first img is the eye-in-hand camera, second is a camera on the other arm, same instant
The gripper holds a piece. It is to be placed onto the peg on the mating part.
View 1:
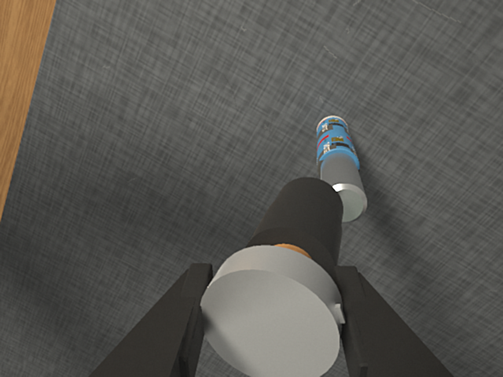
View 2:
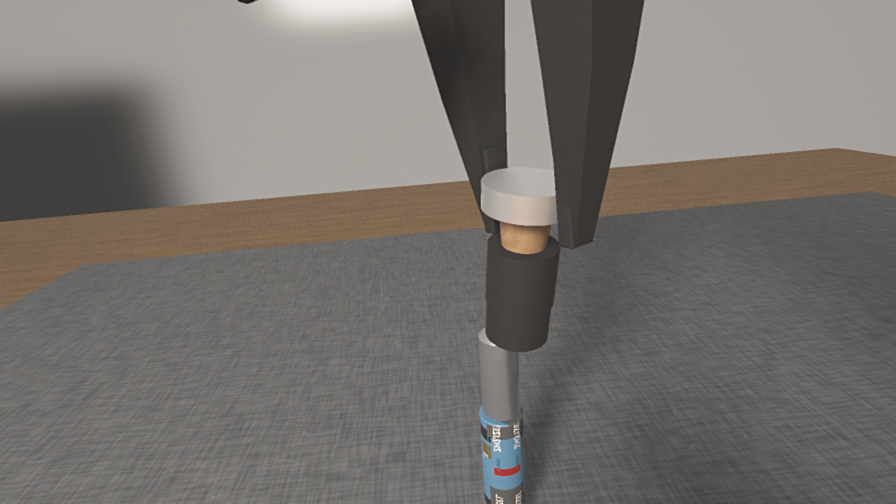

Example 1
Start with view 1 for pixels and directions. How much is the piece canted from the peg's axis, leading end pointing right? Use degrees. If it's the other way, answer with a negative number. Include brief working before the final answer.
Leading end at (309, 207)
50 mm back along its center line: (286, 271)
If it were straight, that would be at (306, 274)
The difference has a component of 20.0 px left
At about 3.0 px/mm, that's 20.0 / 3.0 = 6.7 mm
Its back end leans asin(6.7 / 50) = 8° that way, so its leading end points right
So: 8
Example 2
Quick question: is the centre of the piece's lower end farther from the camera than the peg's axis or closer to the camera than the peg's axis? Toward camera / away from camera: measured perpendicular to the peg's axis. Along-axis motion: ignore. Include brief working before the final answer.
View 1: leading end at (309, 207), peg at (344, 205)
View 2: leading end at (516, 332), peg at (497, 331)
Let g be the gap along the axis, d the offset away from view 1's camera, and s the offset to the right in view 1
s ≈ -16.0 mm
In view 1 it looks -1.3 mm out along the axis: 0.44 g + 0.89 d + 0.09 s = -1.3
In view 2 it looks -0.5 mm out along the axis: 0.86 g + 0.36 d + 0.36 s = -0.5
Solving: g = 7.6 mm, d = -3.6 mm
So: Closer
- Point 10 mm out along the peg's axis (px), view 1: (346, 215)
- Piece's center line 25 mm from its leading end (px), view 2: (519, 289)
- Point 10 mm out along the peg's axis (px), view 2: (497, 315)
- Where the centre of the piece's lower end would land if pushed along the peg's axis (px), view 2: (516, 345)
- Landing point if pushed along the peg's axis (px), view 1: (309, 200)
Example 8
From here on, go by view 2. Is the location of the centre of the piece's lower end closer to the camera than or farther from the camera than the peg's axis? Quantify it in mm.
13.6 mm closer
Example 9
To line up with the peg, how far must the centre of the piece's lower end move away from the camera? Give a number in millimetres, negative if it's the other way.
13.6
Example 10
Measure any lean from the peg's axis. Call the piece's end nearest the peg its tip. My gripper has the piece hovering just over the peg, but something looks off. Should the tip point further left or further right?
Further right.
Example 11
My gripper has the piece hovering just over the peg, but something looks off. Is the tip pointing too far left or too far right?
Too far left.
